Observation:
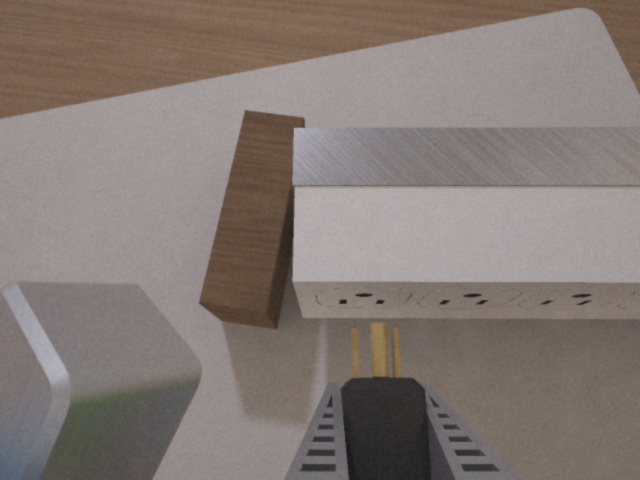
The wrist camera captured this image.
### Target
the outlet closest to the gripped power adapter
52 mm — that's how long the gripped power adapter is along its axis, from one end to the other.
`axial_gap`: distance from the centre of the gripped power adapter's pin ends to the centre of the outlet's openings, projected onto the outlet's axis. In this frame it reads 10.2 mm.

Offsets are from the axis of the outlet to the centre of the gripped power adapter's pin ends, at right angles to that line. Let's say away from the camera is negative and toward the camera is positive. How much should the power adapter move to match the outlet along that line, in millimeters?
-9 mm
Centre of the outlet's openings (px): [362, 298]
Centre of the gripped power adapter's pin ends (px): [376, 325]
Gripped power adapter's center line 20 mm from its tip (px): [378, 393]
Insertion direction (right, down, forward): [0.01, -0.95, 0.32]
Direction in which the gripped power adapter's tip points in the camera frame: [0.00, -0.95, 0.31]
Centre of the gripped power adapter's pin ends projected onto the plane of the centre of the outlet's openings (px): [375, 293]
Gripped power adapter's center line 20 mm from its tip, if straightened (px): [378, 393]
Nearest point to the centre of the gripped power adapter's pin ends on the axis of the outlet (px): [363, 329]
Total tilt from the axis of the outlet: 1°
